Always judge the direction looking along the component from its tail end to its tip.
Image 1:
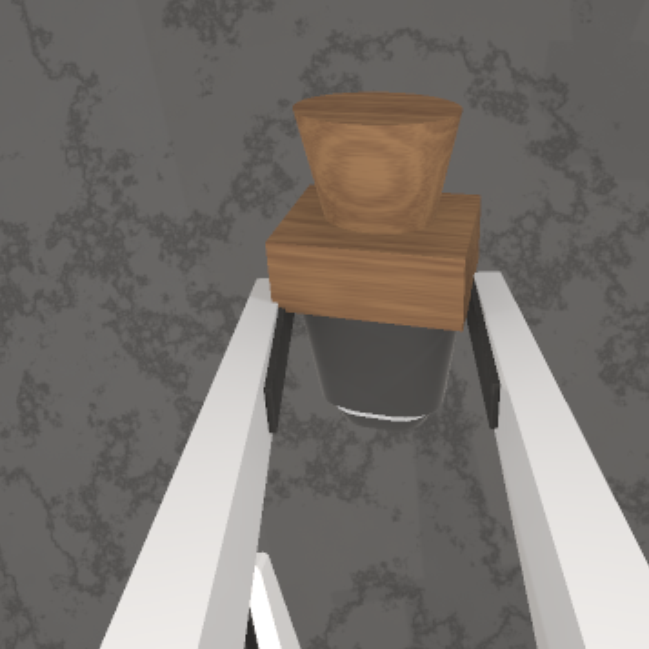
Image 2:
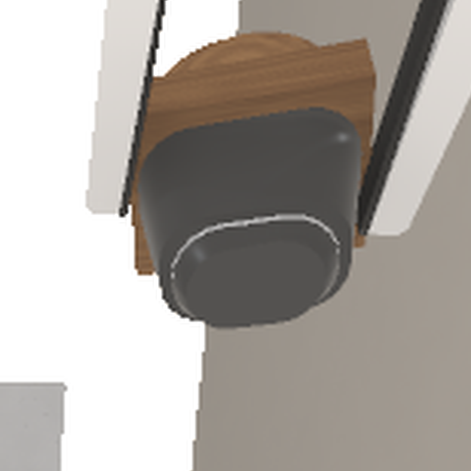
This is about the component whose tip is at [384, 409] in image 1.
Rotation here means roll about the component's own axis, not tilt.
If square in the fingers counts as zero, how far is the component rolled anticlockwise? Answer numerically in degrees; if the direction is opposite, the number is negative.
-14
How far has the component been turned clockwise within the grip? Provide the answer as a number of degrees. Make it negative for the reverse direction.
14
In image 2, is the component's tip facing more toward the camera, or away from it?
toward
